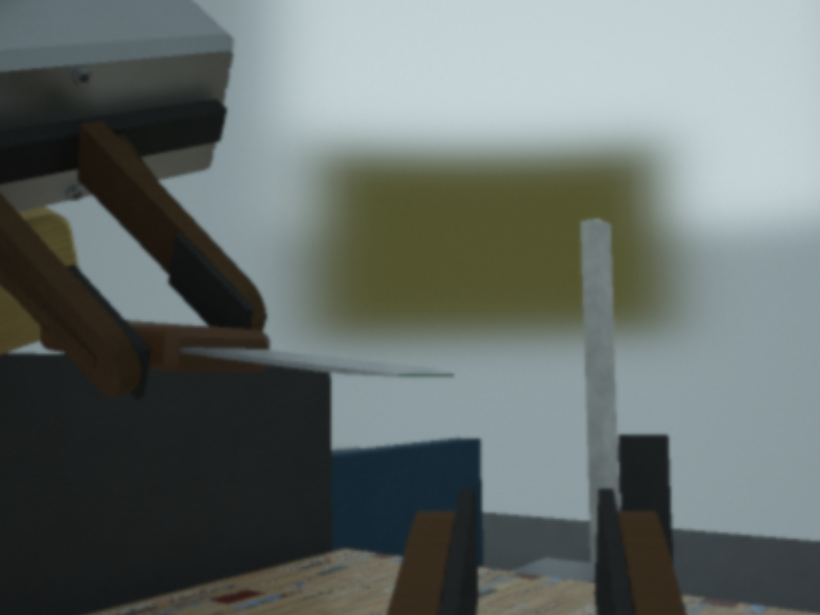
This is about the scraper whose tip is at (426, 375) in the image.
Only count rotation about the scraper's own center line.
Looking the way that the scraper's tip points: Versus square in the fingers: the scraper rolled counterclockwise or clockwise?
counterclockwise
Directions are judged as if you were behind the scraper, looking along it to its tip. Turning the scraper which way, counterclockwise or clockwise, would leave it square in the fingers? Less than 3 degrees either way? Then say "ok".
clockwise
